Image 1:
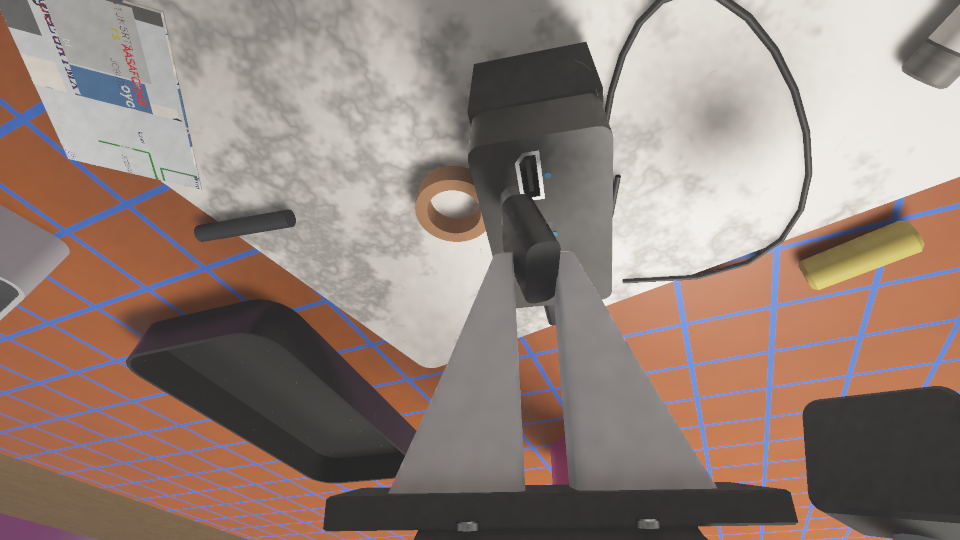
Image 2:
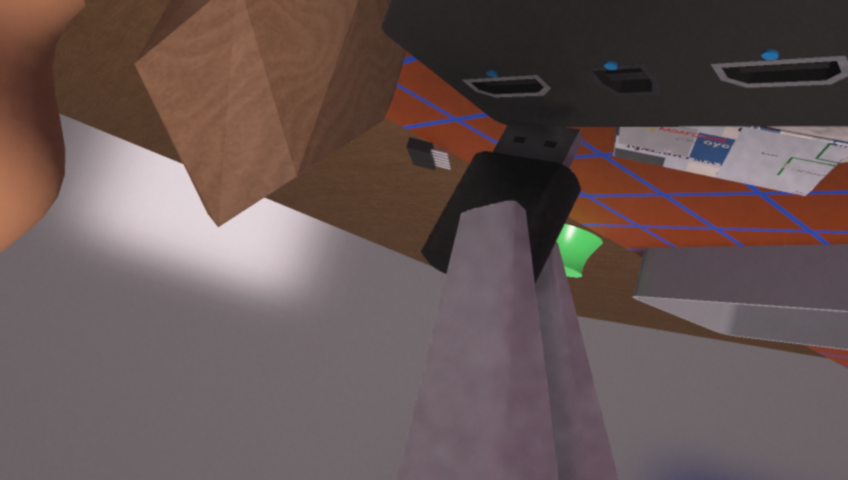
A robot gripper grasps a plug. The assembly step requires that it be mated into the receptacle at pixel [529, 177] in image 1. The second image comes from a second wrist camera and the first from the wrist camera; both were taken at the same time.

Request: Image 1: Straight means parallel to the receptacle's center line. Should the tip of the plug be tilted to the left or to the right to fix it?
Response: The tip should be tilted to the right.
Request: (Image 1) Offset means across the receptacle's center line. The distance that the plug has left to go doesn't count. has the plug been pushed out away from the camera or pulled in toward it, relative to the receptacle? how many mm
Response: pushed out away from the camera, 6 mm
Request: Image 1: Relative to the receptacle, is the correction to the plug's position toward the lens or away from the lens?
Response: Toward the lens
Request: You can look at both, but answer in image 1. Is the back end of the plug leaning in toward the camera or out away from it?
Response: toward
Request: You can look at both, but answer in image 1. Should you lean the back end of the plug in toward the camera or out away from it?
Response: away
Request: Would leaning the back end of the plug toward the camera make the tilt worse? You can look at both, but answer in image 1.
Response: Yes
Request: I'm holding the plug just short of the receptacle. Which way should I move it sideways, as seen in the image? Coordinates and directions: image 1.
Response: Right.
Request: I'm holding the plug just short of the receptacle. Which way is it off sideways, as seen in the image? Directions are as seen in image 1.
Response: Left.
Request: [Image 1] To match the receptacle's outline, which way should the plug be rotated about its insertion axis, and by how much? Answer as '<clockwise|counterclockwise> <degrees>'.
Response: counterclockwise 9
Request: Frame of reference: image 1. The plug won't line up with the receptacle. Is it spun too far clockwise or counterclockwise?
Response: It's spun 9° too far clockwise.
